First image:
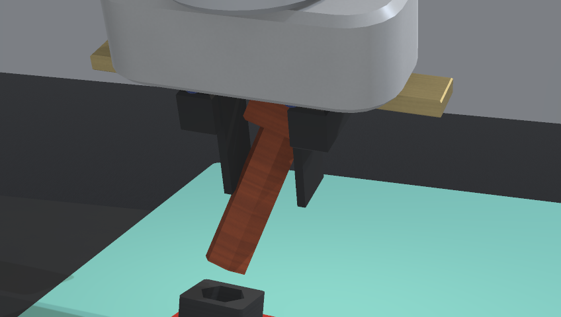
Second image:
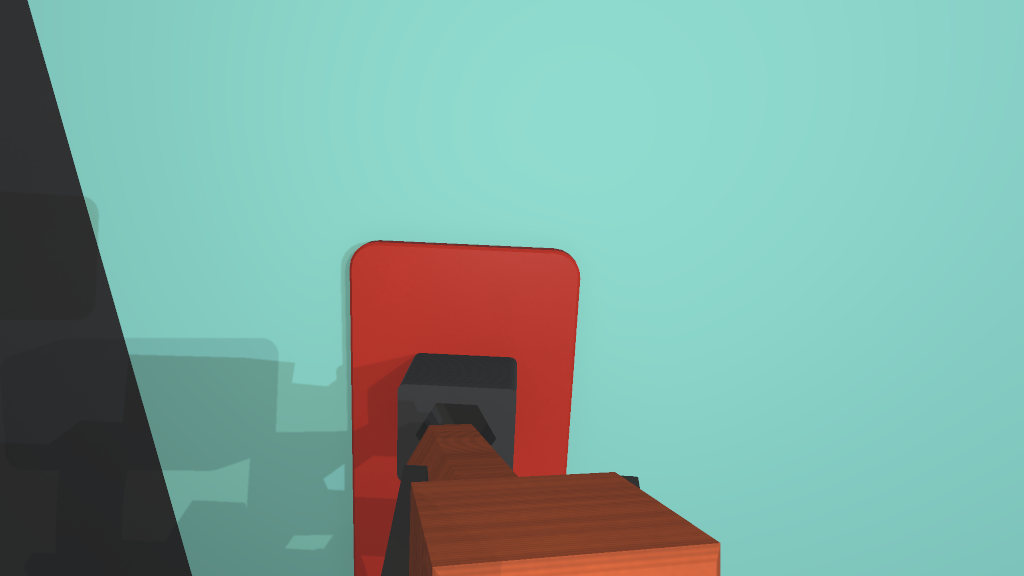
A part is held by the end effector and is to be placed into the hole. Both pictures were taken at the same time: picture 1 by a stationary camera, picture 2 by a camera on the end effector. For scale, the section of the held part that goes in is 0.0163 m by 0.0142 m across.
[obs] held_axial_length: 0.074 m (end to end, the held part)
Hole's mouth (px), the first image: (222, 293)
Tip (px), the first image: (224, 265)
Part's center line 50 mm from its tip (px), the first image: (279, 136)
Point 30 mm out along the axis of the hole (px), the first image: (228, 213)
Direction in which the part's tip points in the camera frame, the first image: [-0.39, 0.92, 0.05]
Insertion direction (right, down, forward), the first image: [-0.08, 0.97, 0.22]
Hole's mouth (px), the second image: (455, 436)
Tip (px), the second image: (449, 461)
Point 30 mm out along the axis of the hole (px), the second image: (436, 523)
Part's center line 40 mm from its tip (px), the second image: (492, 541)
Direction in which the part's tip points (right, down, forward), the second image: [-0.23, 0.03, 0.97]
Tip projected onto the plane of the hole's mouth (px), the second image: (455, 435)
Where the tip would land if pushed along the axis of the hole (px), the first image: (222, 293)

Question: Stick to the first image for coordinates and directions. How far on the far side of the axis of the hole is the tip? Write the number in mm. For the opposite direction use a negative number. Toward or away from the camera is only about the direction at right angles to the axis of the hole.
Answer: 0.2

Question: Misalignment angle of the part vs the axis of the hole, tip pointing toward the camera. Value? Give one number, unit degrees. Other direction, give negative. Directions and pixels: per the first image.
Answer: 9

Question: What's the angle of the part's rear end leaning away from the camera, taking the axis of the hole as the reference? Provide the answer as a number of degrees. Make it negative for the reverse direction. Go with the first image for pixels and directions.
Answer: 9

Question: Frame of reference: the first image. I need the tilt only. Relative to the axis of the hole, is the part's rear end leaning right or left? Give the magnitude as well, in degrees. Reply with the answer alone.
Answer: Right, 19°

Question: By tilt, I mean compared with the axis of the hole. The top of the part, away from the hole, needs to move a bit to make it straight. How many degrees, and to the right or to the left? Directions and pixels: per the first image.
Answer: 19° to the left

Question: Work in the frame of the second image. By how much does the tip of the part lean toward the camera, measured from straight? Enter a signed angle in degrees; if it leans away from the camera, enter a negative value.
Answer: -18°

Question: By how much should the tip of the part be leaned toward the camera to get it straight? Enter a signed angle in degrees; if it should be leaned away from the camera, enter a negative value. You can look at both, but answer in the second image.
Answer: 18°
